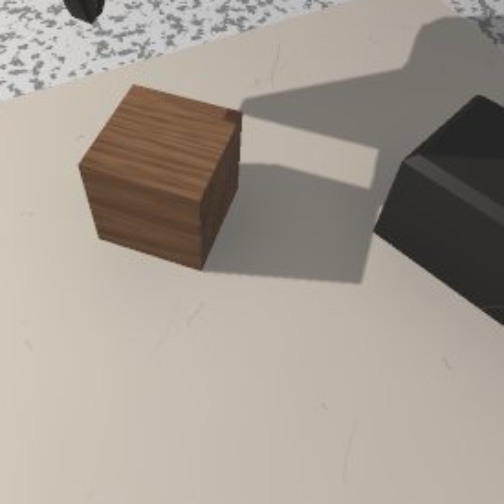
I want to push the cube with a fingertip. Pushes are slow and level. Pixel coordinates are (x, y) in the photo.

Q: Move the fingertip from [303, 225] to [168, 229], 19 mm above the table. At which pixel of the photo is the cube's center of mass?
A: [167, 178]

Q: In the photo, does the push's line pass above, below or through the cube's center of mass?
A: Below it

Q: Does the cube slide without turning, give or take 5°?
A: No
